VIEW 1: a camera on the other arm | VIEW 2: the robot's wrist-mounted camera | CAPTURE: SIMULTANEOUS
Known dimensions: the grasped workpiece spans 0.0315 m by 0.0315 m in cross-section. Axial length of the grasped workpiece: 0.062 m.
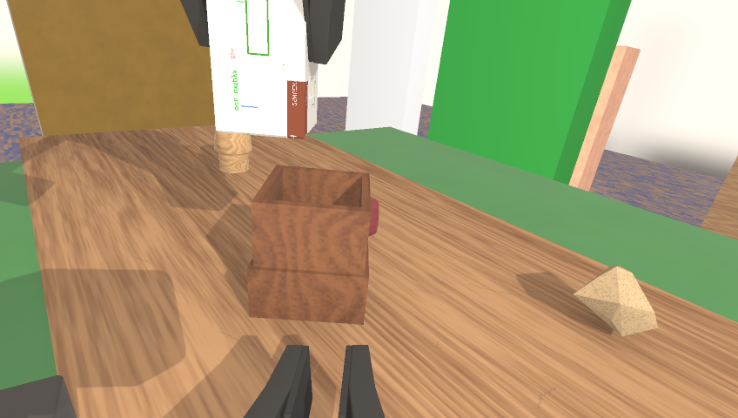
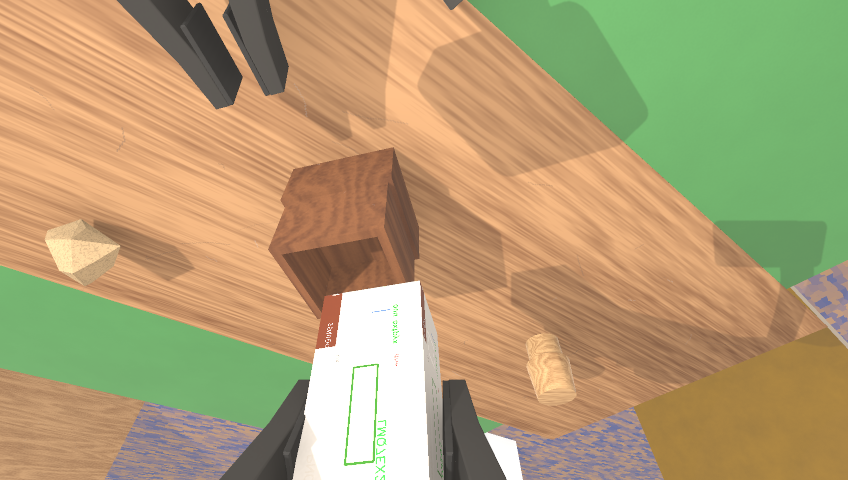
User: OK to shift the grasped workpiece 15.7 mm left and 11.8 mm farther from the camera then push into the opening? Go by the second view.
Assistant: Yes. It's already straight, so go ahead.

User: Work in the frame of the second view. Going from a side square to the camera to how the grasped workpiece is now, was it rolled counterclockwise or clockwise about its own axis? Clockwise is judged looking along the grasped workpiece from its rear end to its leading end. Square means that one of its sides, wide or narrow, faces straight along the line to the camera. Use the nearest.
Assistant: counterclockwise

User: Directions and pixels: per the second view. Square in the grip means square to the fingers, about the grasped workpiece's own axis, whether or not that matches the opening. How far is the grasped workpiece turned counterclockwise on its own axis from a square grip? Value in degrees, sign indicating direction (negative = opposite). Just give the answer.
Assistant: 10

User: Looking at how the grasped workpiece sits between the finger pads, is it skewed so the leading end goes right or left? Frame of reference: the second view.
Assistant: left
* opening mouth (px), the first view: (318, 185)
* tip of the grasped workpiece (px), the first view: (271, 128)
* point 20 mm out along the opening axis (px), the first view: (320, 140)
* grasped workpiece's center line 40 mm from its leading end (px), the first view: (269, 15)
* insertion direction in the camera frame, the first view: [-0.10, 0.91, 0.41]
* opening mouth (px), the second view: (346, 278)
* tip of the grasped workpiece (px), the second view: (384, 313)
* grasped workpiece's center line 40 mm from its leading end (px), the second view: (380, 435)
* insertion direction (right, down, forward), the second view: [-0.02, -0.68, 0.73]
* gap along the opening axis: 24.4 mm
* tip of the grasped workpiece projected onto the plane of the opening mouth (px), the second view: (388, 263)
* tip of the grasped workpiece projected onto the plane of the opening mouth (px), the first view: (271, 185)

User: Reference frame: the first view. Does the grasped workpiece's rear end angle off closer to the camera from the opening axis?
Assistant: no

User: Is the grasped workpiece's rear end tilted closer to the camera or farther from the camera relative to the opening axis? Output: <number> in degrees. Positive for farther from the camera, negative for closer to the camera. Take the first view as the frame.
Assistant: 2
